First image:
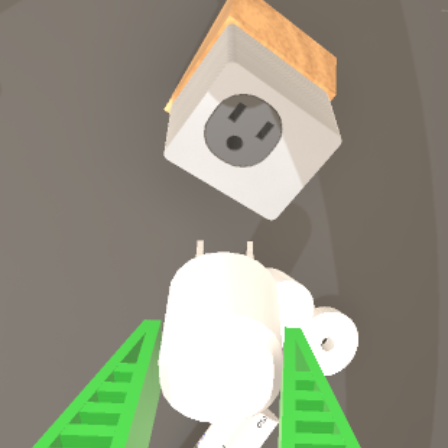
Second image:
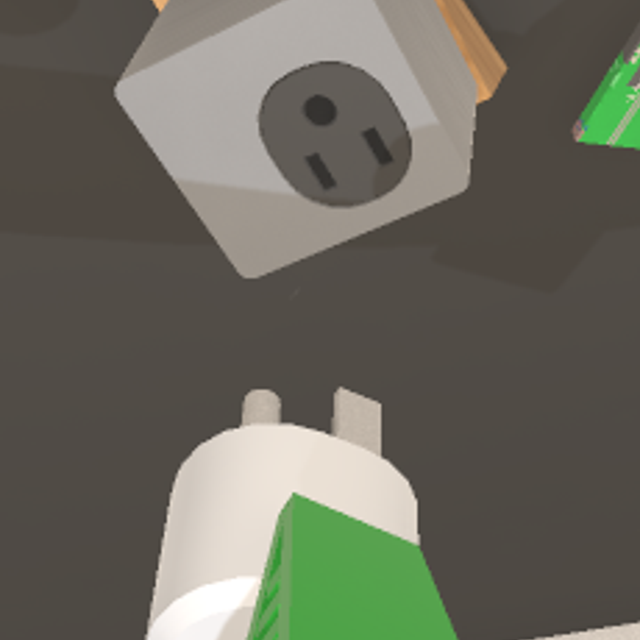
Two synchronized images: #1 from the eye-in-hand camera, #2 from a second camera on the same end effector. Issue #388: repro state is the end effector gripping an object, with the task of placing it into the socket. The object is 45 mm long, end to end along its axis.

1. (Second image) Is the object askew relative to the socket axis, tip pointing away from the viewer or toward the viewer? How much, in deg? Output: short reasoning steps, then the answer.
If it were straight, the object would be seen about 40° from end-on
It's seen about 41° from end-on
Its back end leans 41 - 40 = 1° away from the viewer, so its tip points toward the viewer
So: 1° toward

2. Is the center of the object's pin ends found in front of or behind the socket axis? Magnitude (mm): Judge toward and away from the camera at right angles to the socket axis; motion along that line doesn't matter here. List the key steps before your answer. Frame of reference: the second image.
The second image: tip at (302, 416), socket at (335, 138)
The first image: tip at (225, 267), socket at (243, 132)
Let g be the gap along the axis, d the offset away from the second image's camera, and s the offset to the right in the second image
s ≈ 5.9 mm
In the second image it looks 36.5 mm out along the axis: 0.46 g + 0.89 d - 0.02 s = 36.5
In the first image it looks 35.3 mm out along the axis: 0.44 g - 0.15 d - 0.89 s = 35.3
Solving: g = 90.3 mm, d = -5.5 mm
So: 5.5 mm in front

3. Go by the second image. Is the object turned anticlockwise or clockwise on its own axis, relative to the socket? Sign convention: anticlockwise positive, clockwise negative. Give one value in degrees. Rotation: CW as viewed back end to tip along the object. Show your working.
Across its tip, its midline runs from (246, 394) to (357, 436)
Matched to the socket, that would run from (270, 374) to (333, 455)
So it's rolled about 34° anticlockwise
So: 34
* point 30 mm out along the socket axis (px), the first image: (245, 171)
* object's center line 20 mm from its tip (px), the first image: (223, 310)
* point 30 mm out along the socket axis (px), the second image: (313, 216)
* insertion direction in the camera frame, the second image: [0.03, -0.65, 0.76]
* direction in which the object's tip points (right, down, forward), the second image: [-0.07, -0.68, 0.73]
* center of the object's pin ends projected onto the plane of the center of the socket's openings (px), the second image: (372, 120)
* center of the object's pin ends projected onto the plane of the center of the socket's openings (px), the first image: (225, 120)

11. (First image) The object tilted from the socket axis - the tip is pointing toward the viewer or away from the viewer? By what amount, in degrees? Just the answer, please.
6° away

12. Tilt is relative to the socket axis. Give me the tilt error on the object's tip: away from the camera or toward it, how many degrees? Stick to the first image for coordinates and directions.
Away from the camera, 6°
